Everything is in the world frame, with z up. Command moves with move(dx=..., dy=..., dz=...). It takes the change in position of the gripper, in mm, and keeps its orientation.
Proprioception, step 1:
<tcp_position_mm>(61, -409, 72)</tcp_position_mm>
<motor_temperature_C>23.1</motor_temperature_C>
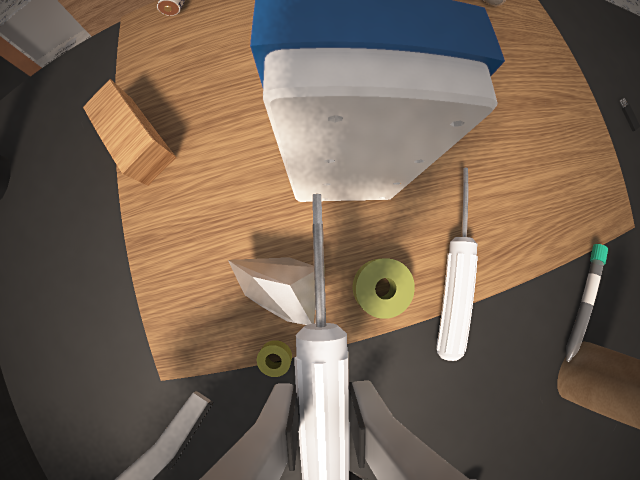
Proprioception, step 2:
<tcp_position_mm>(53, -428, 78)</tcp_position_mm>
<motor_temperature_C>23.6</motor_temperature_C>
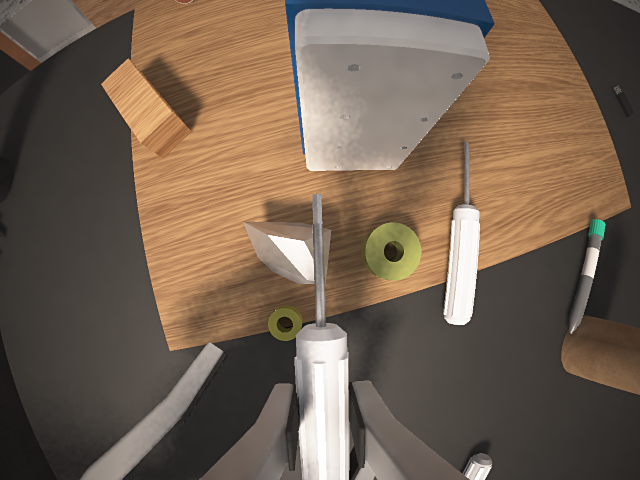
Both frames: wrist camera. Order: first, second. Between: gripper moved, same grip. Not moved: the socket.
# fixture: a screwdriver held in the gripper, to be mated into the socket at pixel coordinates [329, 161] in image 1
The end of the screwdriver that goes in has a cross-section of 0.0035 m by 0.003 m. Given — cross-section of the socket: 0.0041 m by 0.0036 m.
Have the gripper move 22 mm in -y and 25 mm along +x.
move(dx=25, dy=-22, dz=0)
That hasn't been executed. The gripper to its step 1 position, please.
move(dx=8, dy=19, dz=-6)
